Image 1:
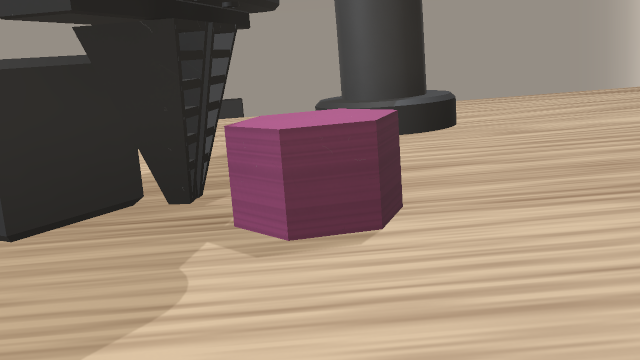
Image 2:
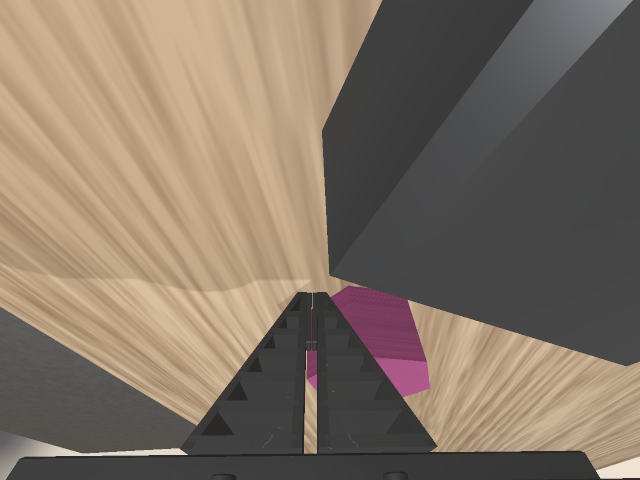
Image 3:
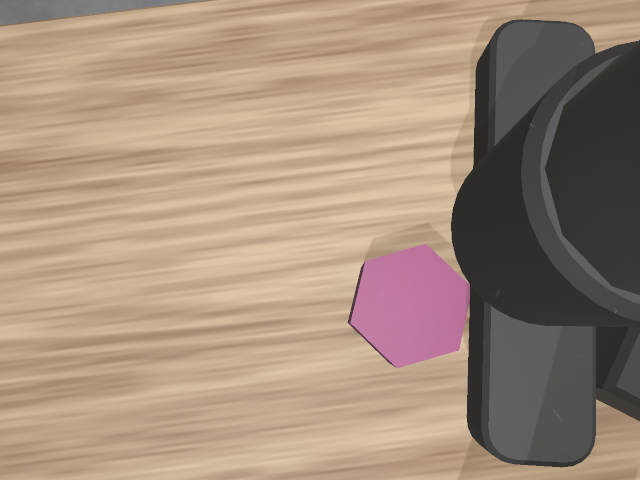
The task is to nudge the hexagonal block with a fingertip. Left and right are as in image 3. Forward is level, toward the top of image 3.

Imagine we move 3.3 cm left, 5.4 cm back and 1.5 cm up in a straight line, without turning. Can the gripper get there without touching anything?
No
